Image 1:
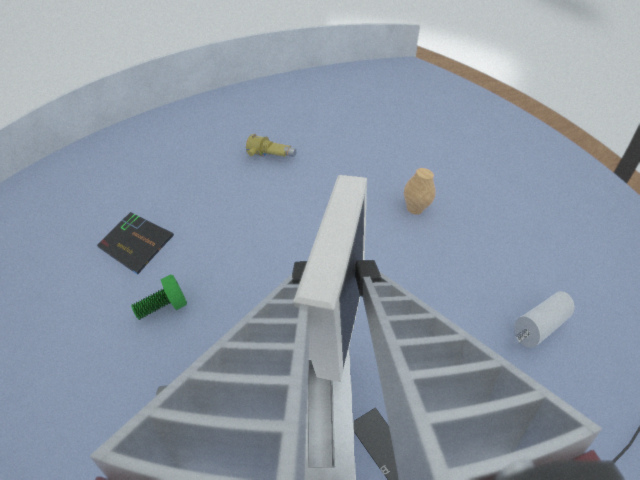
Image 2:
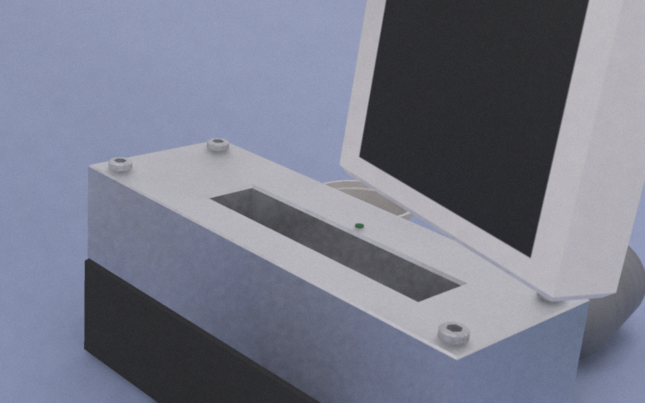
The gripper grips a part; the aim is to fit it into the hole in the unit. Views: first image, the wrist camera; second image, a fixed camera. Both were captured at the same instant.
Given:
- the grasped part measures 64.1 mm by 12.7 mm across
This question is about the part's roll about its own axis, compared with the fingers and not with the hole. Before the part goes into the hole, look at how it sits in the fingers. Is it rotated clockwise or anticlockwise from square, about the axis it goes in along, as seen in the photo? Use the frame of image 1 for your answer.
It's rotated clockwise from square.
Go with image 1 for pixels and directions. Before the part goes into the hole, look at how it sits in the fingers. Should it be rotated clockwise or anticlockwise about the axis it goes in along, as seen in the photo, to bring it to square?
It should be rotated anticlockwise.
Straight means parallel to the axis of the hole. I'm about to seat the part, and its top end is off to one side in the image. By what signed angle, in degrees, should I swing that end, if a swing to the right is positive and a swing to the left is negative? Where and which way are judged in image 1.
6°
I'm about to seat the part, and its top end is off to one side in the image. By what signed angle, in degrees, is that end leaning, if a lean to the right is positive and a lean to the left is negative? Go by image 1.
-6°
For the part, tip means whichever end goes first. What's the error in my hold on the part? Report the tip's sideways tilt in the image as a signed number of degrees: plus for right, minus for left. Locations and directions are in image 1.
6°
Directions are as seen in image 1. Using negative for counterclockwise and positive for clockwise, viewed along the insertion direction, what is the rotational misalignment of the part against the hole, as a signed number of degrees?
+15°
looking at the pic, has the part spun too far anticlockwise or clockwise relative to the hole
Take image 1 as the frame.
clockwise
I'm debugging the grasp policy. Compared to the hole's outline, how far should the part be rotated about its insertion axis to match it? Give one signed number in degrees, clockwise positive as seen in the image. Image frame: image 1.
-15°
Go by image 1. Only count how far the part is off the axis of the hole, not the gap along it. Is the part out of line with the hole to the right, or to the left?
right
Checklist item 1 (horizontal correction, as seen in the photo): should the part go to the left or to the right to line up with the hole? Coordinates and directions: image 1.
Left
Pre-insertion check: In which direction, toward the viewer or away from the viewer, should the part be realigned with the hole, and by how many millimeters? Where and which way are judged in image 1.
Toward the viewer, 45.8 mm
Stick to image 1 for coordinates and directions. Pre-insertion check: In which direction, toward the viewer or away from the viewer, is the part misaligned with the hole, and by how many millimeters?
Away from the viewer, 45.8 mm
